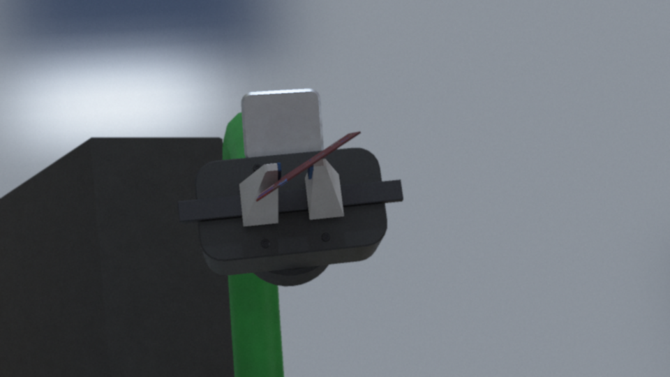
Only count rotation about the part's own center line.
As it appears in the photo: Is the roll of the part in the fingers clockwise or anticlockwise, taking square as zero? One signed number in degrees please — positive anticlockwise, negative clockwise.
+28.1
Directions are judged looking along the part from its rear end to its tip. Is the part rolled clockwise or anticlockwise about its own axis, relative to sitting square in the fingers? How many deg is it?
28.1 degrees clockwise
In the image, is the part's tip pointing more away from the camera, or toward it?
toward
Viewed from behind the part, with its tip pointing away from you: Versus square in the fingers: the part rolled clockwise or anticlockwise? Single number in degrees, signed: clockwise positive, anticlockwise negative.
+28.1
